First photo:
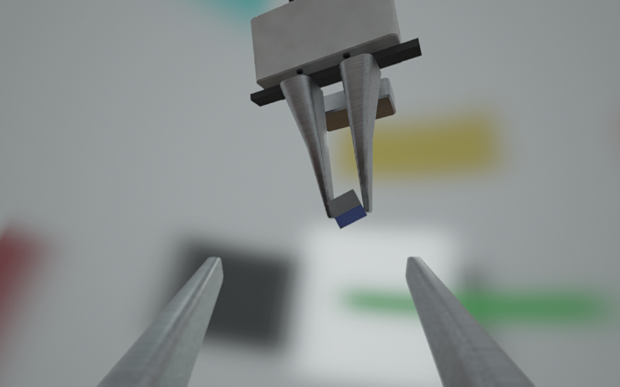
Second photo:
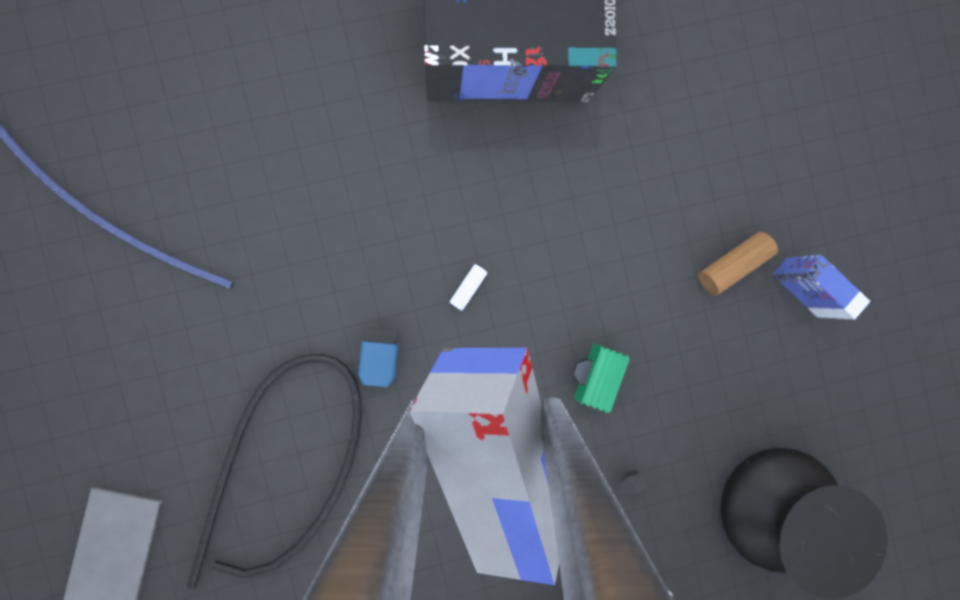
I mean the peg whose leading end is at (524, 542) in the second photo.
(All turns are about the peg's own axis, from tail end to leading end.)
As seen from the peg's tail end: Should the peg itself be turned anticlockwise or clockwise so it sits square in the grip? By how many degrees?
anticlockwise, 17°
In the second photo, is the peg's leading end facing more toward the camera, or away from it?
away
